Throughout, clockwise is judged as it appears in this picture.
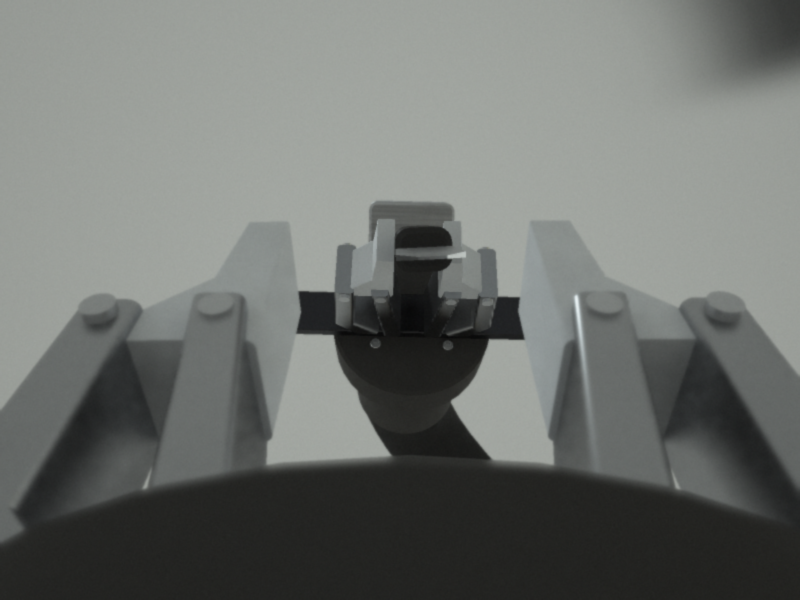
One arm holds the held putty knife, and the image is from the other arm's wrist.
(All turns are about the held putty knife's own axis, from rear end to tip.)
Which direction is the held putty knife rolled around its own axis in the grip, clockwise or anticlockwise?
Anticlockwise
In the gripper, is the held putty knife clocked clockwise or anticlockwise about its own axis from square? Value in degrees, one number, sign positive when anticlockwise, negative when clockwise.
5
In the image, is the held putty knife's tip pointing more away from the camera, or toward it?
Toward
